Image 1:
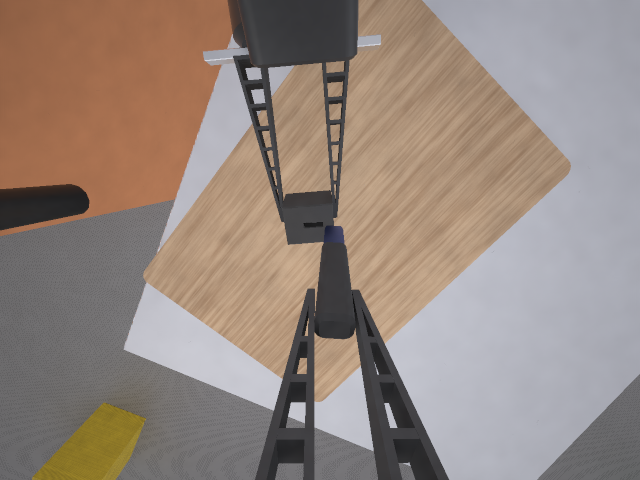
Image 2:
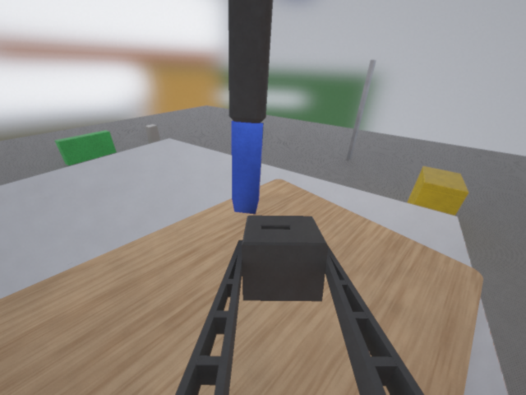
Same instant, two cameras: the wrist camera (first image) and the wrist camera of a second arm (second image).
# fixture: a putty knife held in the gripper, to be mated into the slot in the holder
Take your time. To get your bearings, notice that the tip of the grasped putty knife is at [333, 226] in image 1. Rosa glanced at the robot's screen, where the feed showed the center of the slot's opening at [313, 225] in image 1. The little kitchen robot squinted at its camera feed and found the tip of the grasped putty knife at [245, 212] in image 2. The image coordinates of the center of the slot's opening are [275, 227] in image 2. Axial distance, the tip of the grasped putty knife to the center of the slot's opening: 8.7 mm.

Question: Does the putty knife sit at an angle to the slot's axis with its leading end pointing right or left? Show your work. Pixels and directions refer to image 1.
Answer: Leading end at [333, 226]
50 mm back along its center line: [334, 253]
If it were straight, that would be at [338, 263]
The difference has a component of 4.4 px left
At about 1.66 px/mm, that's 4.4 / 1.66 = 2.7 mm
Its back end leans asin(2.7 / 50) = 3° that way, so its leading end points right
Answer: right

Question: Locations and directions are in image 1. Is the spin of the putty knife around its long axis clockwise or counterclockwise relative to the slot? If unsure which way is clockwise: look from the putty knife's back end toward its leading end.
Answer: clockwise

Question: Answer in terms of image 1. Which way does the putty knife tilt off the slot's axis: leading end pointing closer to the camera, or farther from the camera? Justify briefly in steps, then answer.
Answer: If it were straight, the putty knife would be seen about 27° from end-on
It's seen about 19° from end-on
Its back end leans 27 - 19 = 8° closer to the camera, so its leading end points farther from the camera
Answer: farther
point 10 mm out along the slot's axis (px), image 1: [313, 230]
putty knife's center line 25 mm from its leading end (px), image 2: [246, 165]
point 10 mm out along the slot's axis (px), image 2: [276, 209]
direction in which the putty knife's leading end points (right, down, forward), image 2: [-0.06, 0.91, 0.42]
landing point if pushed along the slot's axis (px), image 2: [245, 228]
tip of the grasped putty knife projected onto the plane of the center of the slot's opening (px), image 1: [333, 221]
